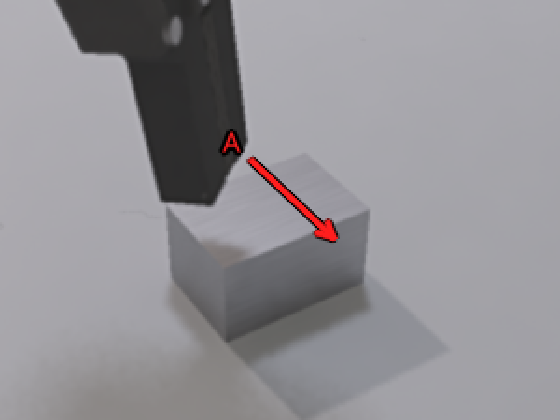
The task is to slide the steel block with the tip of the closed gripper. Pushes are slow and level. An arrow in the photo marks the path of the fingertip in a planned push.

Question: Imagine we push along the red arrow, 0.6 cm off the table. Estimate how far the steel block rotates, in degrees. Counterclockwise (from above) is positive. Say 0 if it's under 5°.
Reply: -53
